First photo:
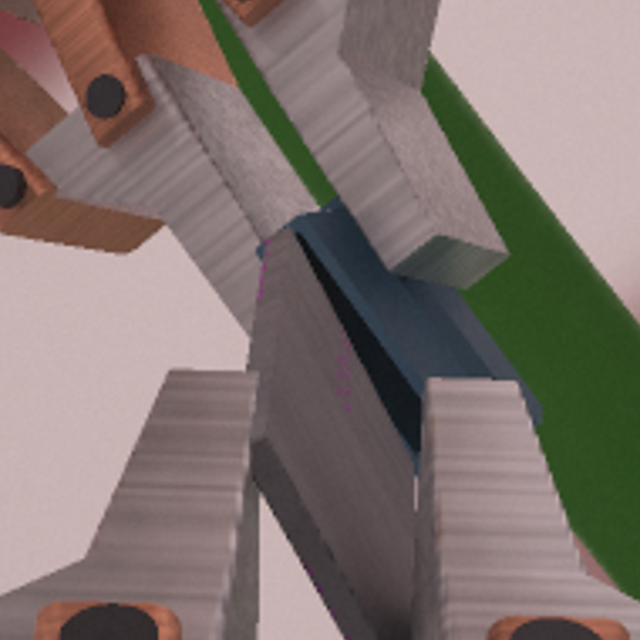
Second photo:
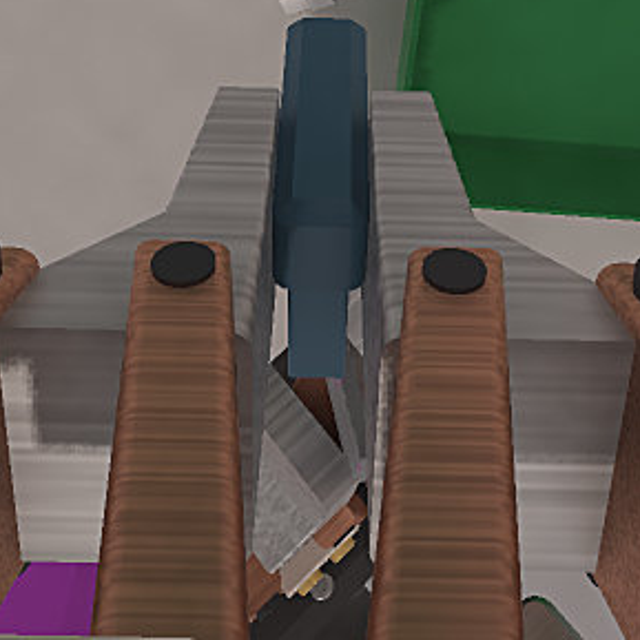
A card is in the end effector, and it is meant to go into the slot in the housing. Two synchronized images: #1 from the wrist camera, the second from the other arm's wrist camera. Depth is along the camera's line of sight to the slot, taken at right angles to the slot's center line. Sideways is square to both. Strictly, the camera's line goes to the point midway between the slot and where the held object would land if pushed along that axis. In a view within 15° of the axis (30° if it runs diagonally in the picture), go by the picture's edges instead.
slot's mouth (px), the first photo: x=365, y=353
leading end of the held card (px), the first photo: x=342, y=353
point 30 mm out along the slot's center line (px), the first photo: x=250, y=409
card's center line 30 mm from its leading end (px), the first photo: x=334, y=572
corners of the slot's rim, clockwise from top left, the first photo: x=270, y=252, x=298, y=230, x=462, y=457, x=433, y=478
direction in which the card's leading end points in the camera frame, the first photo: [0.00, -0.38, 0.93]
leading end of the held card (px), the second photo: x=342, y=353
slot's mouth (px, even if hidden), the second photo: x=319, y=271
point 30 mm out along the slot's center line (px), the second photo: x=314, y=424
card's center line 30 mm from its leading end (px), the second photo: x=337, y=394
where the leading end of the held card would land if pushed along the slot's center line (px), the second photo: x=347, y=273
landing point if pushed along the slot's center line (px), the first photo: x=390, y=331
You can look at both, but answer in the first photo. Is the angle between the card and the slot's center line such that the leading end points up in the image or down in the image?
up
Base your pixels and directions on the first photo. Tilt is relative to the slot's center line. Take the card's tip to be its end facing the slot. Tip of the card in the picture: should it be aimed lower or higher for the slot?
lower
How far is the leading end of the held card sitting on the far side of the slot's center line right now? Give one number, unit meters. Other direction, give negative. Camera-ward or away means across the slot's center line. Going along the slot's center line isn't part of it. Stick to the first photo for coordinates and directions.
-0.0031
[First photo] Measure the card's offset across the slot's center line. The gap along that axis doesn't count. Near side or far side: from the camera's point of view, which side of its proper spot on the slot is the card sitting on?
Near side
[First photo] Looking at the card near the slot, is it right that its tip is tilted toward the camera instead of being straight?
No
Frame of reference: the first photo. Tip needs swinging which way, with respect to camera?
Toward the camera.
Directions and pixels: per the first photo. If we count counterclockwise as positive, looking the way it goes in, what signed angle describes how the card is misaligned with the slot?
-16°
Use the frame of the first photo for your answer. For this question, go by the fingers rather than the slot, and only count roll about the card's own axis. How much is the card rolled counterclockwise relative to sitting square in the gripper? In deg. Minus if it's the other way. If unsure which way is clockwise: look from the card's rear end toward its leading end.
27
